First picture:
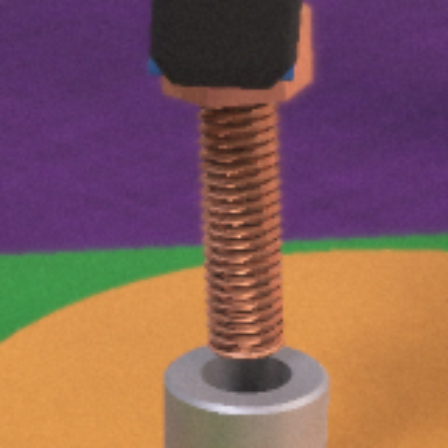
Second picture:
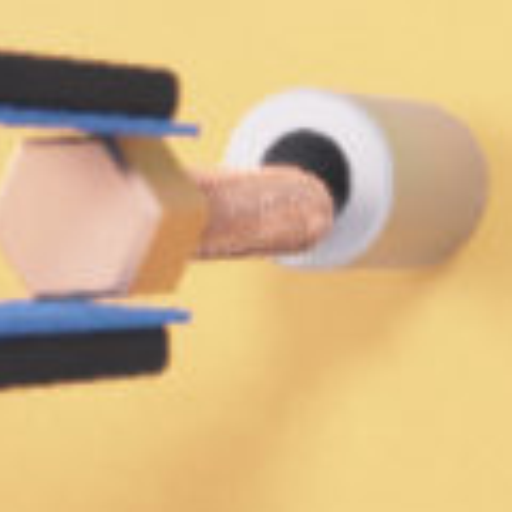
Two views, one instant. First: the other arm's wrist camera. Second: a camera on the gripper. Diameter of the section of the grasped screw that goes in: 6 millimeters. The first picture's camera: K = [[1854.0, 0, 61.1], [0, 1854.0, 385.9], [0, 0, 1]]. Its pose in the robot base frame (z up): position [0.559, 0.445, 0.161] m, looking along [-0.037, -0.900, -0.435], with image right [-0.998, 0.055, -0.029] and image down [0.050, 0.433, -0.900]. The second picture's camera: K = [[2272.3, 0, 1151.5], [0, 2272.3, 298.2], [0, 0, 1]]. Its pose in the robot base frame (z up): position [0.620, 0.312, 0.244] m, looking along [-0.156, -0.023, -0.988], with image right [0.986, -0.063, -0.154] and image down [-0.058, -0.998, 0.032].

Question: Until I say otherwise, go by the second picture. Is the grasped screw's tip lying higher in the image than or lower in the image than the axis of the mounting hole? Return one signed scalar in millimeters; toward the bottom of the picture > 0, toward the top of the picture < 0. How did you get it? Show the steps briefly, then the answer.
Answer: Tip at (293, 212), mounting hole at (304, 179)
Gap along the axis ≈ 1.3 mm
Pushed straight in, it lands at (303, 212)
Its miss has a component of 32.5 px toward the bottom of the picture
Scale that way ≈ 14.76 px/mm
Offset = 32.5 / 14.76 = 2.2 mm
Final answer: +2.2
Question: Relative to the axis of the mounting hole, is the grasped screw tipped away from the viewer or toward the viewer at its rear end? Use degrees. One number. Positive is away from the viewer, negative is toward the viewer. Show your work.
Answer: Tip at (293, 212)
20 mm back along its center line: (126, 216)
If it were straight, that would be at (112, 210)
The difference has a component of 13.6 px toward the viewer
At about 15.69 px/mm, that's 13.6 / 15.69 = 0.9 mm
Its rear end leans asin(0.9 / 20) = 3° that way, so its tip points away from the viewer
Final answer: -3
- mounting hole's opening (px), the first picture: (245, 372)
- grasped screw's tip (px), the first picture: (245, 345)
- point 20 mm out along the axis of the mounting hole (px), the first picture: (249, 117)
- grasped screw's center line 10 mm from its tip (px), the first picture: (241, 221)
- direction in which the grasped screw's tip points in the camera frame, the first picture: [0.07, 0.91, 0.42]
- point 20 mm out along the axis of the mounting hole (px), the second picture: (127, 173)
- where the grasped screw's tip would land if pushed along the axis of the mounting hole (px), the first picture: (245, 360)
